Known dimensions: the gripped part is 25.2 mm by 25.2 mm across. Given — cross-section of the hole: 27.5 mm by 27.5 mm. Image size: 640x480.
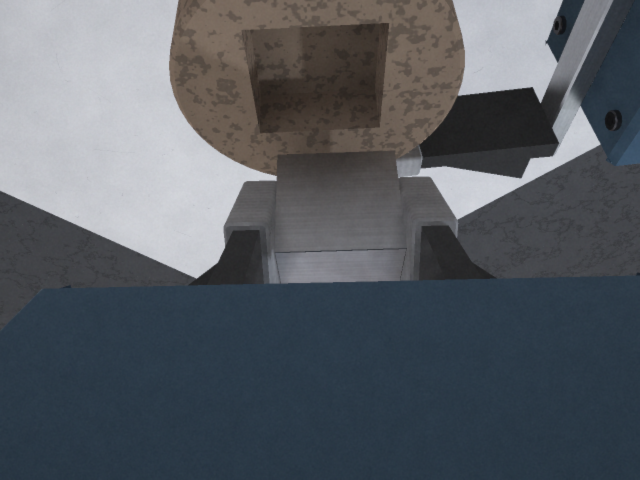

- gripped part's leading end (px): [336, 188]
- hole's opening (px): [317, 83]
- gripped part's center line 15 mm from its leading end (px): [338, 242]
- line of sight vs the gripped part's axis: 52°
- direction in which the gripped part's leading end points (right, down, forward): [-0.02, -0.84, 0.53]
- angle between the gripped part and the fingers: 34°
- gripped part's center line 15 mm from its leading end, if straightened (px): [339, 242]
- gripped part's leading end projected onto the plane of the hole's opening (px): [334, 157]
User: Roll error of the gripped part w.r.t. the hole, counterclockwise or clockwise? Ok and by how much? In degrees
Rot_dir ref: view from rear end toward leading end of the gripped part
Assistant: 0°
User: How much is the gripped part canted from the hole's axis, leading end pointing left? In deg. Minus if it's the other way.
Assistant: -1
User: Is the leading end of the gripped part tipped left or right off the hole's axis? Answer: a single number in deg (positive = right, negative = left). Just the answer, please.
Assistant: 1
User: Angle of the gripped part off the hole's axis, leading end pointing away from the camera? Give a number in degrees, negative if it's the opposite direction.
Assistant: 0
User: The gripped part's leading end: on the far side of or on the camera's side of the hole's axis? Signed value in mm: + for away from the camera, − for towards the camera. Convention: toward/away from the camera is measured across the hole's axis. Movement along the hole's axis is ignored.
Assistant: 23.5
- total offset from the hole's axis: 23.6 mm
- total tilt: 1°
